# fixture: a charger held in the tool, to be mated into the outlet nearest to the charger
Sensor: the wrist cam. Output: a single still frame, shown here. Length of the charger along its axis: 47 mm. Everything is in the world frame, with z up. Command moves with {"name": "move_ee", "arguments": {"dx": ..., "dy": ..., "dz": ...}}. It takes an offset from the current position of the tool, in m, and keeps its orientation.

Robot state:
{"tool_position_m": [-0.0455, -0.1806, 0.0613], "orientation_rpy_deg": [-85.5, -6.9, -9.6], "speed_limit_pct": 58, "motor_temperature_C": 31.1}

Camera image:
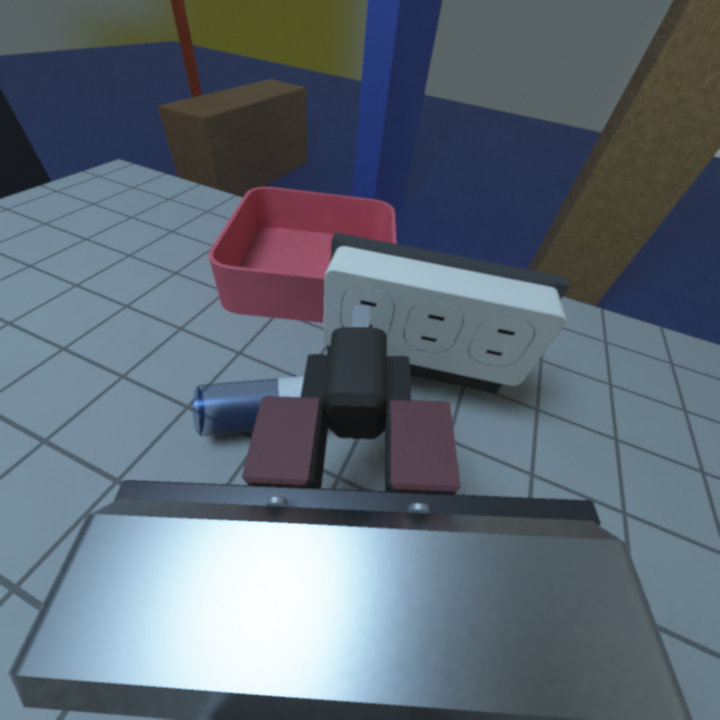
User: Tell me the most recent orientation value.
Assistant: [-85.5, -6.9, -9.6]
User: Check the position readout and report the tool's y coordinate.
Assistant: -0.1806
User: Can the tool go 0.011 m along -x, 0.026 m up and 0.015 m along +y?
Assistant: {"name": "move_ee", "arguments": {"dx": -0.0110, "dy": 0.0150, "dz": 0.0260}}
